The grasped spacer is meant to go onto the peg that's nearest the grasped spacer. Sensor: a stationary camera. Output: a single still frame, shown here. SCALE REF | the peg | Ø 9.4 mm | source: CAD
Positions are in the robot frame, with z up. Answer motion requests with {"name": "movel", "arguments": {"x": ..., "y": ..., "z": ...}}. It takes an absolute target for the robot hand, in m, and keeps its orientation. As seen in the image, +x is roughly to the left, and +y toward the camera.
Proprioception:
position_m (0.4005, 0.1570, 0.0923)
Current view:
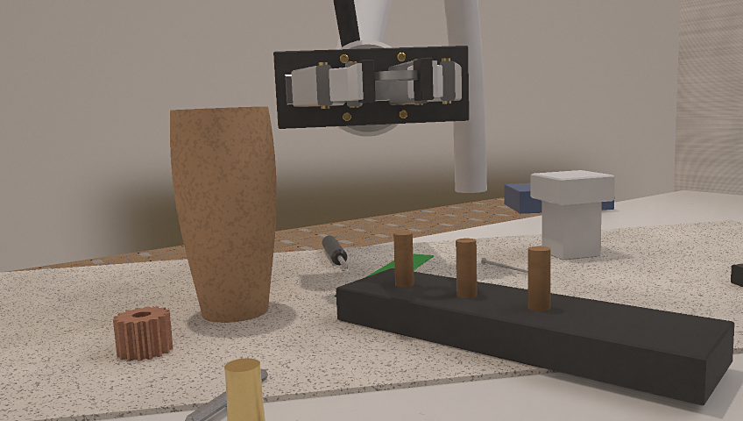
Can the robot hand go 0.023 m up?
{"name": "movel", "arguments": {"x": 0.4005, "y": 0.1570, "z": 0.1153}}
